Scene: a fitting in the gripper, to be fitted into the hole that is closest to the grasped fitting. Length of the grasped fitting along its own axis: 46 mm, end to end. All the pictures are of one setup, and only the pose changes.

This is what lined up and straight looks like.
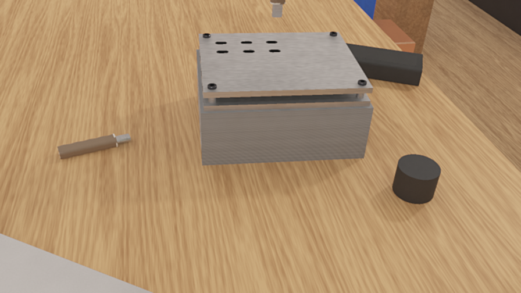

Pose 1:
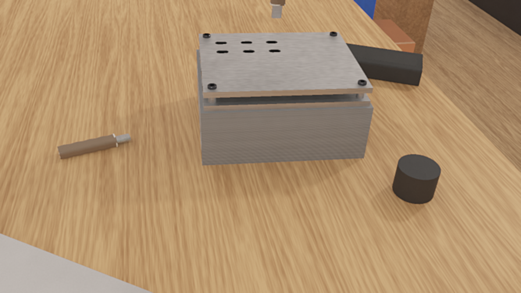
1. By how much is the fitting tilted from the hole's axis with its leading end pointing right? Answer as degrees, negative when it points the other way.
-2
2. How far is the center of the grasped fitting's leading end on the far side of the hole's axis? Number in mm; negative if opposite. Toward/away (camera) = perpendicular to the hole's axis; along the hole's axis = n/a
2.1
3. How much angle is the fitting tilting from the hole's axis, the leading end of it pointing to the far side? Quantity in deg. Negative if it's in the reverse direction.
2
